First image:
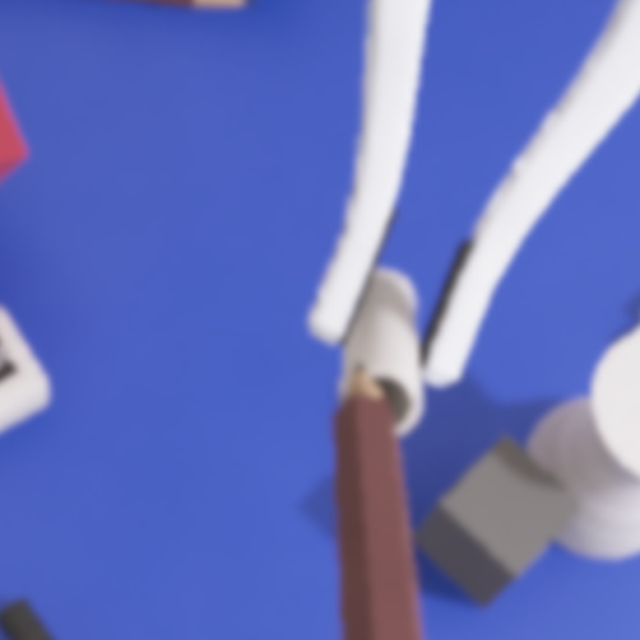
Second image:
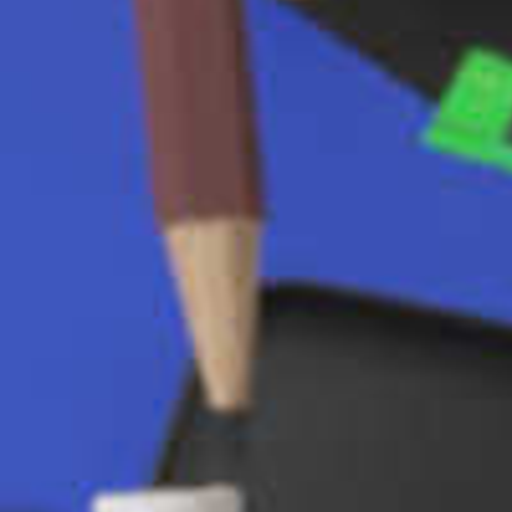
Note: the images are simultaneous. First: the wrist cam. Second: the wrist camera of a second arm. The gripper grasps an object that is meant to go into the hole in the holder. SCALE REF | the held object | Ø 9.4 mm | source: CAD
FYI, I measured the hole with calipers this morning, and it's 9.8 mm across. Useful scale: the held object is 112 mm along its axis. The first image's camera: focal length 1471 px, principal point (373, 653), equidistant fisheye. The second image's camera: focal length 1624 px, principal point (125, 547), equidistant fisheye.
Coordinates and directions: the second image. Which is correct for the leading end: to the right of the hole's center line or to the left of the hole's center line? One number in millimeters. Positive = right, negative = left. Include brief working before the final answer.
Leading end at (235, 467), hole at (167, 493)
Gap along the axis ≈ 1.9 mm
Pushed straight in, it lands at (236, 490)
Its miss has a component of 69.3 px right
Scale that way ≈ 12.06 px/mm
Offset = 69.3 / 12.06 = 5.7 mm
Final answer: 5.7
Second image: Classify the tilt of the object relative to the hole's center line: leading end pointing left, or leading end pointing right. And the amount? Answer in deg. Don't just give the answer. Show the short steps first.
Leading end at (235, 467)
30 mm back along its center line: (200, 104)
If it were straight, that would be at (214, 104)
The difference has a component of 14.3 px left
At about 12.17 px/mm, that's 14.3 / 12.17 = 1.2 mm
Its tail end leans asin(1.2 / 30) = 2° that way, so its leading end points right
Final answer: 2° right
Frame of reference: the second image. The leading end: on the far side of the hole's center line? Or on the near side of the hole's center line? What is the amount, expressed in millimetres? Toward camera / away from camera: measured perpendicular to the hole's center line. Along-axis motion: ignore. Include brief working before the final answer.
The second image: leading end at (235, 467), hole at (167, 493)
The first image: leading end at (359, 365), hole at (380, 404)
Let g be the gap along the axis, d the offset away from the second image's camera, and s the offset to the right in the second image
s ≈ 5.7 mm
In the second image it looks 1.8 mm out along the axis: 1.0 g + 0.01 d = 1.8
In the first image it looks -5.8 mm out along the axis: 0.42 g + 0.84 d - 0.35 s = -5.8
Solving: g = 1.9 mm, d = -5.5 mm
Final answer: 5.5 mm to the near side
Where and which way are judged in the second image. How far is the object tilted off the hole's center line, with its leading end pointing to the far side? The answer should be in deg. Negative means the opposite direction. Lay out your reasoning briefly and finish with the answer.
If it were straight, the object would be seen about 90° from end-on
It's seen about 89° from end-on
Its tail end leans 90 - 89 = 1° to the near side, so its leading end points to the far side
Final answer: 1
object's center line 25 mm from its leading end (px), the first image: (365, 438)
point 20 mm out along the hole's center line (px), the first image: (380, 463)
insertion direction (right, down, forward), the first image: [0.00, -0.57, 0.82]
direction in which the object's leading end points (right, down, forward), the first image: [-0.04, -0.56, 0.83]
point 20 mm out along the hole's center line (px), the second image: (154, 258)
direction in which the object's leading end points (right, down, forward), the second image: [0.09, 0.99, 0.06]
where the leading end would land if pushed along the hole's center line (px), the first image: (359, 360)
